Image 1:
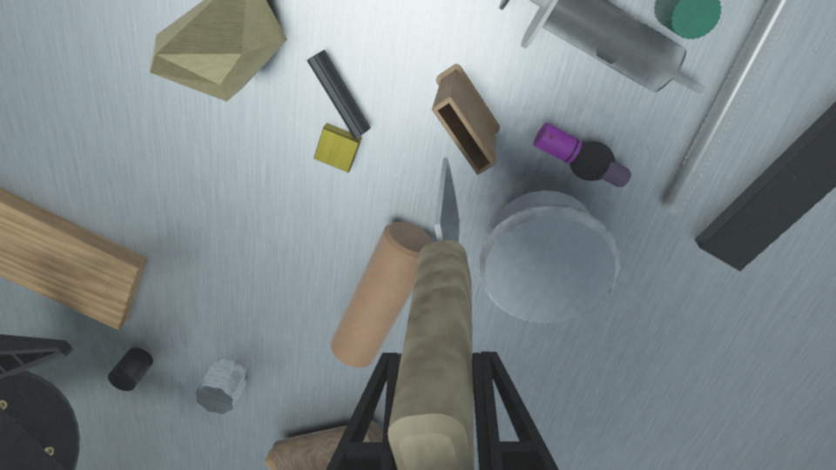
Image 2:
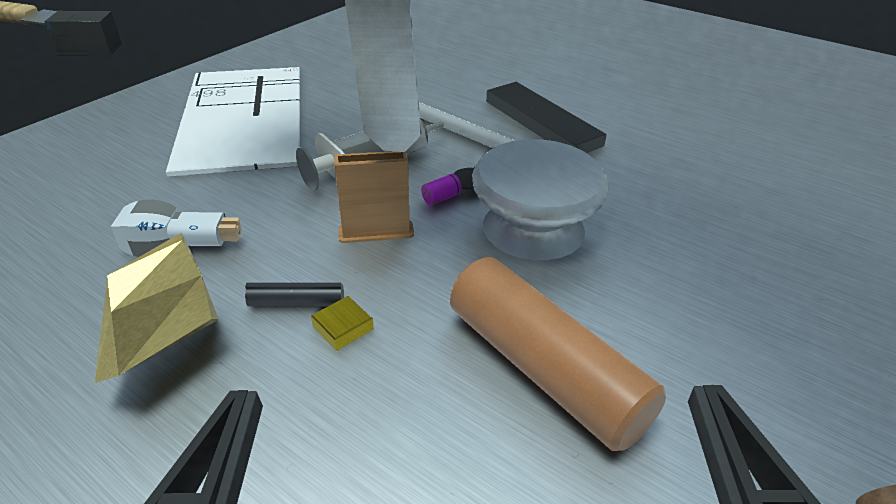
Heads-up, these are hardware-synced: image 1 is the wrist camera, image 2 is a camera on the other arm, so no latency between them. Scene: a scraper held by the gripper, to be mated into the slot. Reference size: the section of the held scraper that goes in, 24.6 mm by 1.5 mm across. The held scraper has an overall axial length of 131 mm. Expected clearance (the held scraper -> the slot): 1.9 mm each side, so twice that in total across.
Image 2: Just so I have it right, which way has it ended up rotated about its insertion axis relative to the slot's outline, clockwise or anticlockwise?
Clockwise

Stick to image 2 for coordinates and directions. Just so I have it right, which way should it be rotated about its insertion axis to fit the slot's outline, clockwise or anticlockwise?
Anticlockwise

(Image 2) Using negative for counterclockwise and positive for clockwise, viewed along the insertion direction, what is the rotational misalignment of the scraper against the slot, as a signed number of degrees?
+23°

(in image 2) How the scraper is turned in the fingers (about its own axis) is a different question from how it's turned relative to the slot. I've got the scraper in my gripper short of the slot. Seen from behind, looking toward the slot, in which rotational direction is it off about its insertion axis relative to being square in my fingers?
Counter-clockwise

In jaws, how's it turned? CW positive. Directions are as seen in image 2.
-10°

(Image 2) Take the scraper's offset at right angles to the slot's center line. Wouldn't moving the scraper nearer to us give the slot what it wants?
No

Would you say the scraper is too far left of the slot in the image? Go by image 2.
No

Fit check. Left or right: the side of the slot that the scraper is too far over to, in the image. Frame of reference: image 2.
Right

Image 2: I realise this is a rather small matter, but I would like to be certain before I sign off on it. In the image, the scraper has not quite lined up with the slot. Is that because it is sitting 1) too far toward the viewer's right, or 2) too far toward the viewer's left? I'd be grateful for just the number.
1

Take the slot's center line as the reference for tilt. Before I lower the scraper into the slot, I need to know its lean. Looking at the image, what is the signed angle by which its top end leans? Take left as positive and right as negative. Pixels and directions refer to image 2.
4°

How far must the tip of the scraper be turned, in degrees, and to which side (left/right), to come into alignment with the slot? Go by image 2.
4 degrees, left

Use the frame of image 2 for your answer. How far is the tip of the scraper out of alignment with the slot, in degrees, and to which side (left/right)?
4 degrees, right

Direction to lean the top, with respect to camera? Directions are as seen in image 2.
Toward the camera.

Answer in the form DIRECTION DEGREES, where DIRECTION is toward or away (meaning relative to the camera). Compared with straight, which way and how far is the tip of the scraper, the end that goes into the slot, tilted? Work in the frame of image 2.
toward 5

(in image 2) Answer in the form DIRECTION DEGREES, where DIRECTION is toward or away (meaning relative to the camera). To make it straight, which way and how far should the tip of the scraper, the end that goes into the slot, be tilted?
away 5
